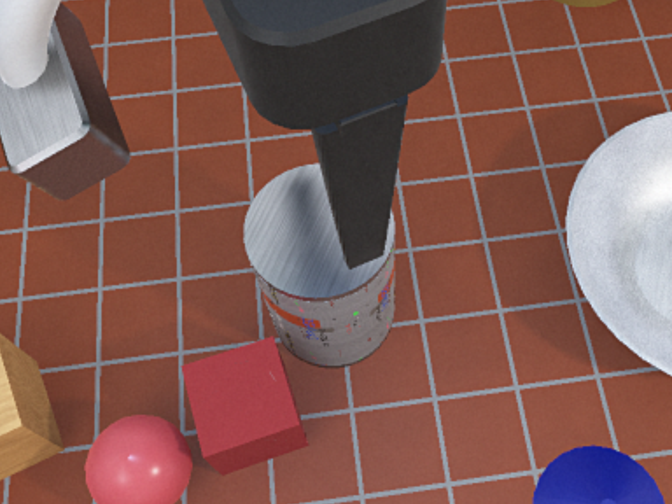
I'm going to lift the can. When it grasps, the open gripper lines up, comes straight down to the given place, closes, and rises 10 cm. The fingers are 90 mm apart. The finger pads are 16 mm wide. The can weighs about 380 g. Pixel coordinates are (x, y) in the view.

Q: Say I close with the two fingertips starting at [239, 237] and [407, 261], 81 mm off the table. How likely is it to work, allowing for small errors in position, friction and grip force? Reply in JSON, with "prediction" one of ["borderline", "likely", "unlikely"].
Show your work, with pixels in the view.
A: Way in: clear.
The fingers overlap it by 29 mm from their tips.
Width at the pads: 73 mm
Once gripped, the pads press on it head-on.
Weight: about 380 g
Center of mass: [327, 273], 3 mm horizontally from the middle of where it's gripped
The pads can hold that.
Answer: {"prediction": "likely"}
